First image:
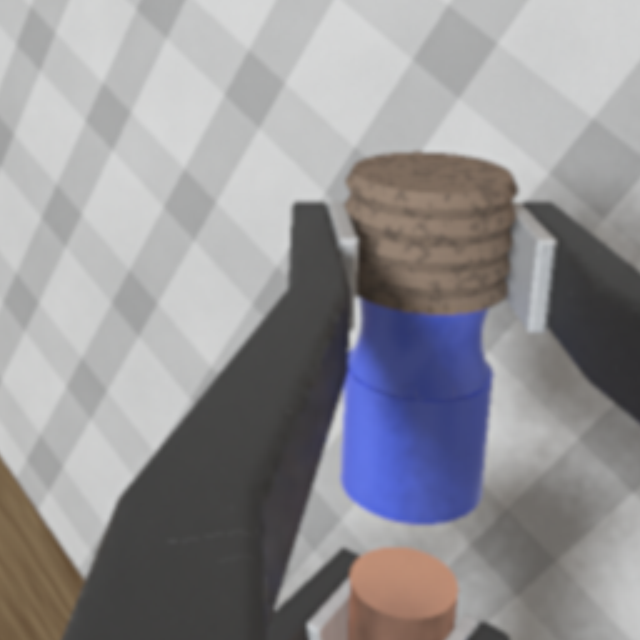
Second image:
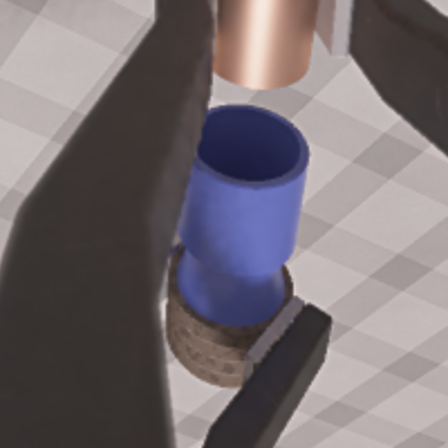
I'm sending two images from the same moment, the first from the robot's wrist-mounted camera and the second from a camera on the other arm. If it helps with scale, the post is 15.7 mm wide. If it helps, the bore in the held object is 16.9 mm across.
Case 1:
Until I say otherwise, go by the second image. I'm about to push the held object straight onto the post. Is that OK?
Yes. It's lined up and straight, so push it straight on.

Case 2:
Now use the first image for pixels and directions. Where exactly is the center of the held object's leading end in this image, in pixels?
(410, 483)

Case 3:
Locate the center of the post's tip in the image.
(403, 580)

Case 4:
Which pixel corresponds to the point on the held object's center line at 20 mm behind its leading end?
(418, 356)

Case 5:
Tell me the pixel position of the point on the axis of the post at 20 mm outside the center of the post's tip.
(411, 462)

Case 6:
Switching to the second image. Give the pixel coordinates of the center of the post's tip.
(255, 56)

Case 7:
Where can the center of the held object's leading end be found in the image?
(245, 142)

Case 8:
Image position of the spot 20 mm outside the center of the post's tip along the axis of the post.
(243, 159)

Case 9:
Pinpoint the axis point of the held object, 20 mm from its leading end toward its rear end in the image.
(235, 234)

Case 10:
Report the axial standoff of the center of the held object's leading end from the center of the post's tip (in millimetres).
16.6

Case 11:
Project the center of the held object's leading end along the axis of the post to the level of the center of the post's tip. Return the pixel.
(255, 56)

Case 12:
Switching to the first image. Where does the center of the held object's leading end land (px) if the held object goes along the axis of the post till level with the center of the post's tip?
(403, 580)
